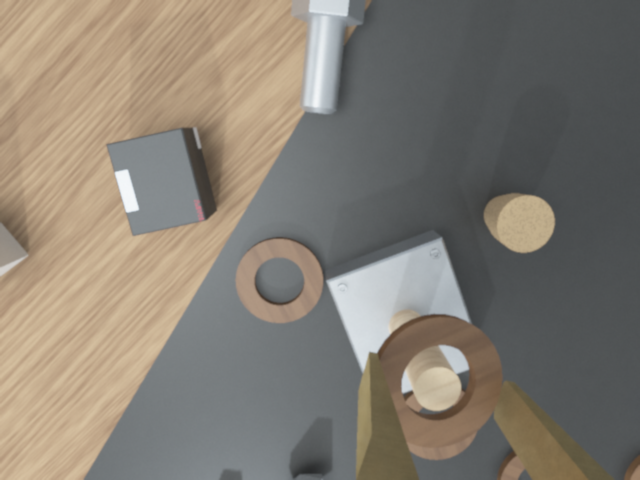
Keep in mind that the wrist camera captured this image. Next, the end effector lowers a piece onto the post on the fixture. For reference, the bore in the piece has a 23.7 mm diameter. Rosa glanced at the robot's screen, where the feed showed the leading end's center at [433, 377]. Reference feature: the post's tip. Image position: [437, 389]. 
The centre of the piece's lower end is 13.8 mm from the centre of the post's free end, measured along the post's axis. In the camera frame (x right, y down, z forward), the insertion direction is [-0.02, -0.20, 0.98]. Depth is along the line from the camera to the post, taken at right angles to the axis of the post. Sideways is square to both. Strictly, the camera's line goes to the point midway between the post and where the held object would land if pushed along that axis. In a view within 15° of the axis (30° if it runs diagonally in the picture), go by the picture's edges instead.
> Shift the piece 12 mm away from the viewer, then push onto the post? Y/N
No. Swing the piece's tail end 9° to the left, pivoting on its leading end. Then make that move, and slide it straight on.
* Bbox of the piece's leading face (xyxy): [369, 313, 495, 440]
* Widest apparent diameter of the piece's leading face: 131 px
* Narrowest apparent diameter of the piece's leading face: 120 px
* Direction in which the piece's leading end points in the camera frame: [-0.15, -0.10, 0.98]
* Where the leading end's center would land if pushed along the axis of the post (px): [424, 359]
